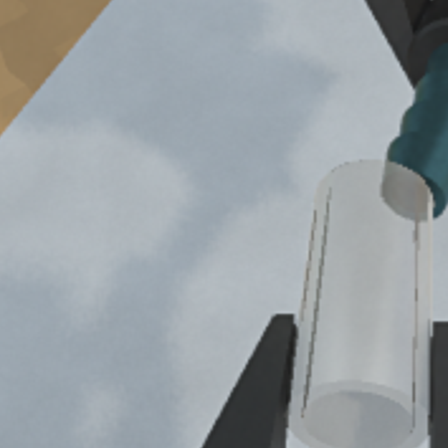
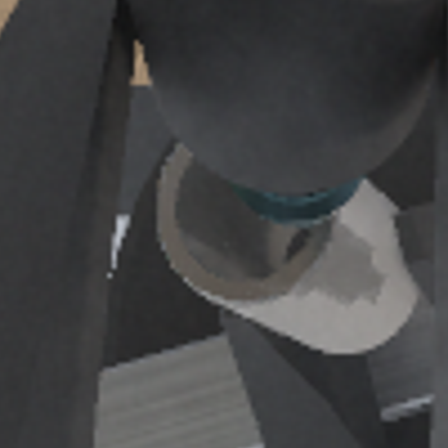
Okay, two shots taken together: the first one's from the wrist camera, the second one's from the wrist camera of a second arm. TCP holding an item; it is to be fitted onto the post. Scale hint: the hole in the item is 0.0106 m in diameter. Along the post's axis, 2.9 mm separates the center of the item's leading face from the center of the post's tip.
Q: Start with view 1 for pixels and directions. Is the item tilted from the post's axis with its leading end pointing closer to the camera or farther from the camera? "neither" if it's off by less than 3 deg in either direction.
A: Farther
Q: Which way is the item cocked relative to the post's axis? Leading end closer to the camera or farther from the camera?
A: Farther
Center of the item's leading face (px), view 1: (373, 202)
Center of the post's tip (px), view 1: (413, 196)
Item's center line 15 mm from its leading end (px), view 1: (366, 302)
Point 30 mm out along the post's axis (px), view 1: (327, 404)
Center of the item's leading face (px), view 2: (245, 203)
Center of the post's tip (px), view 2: (295, 168)
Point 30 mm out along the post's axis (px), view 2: (300, 264)
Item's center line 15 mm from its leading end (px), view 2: (299, 239)
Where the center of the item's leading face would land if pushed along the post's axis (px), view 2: (243, 192)
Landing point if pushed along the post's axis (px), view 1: (381, 185)
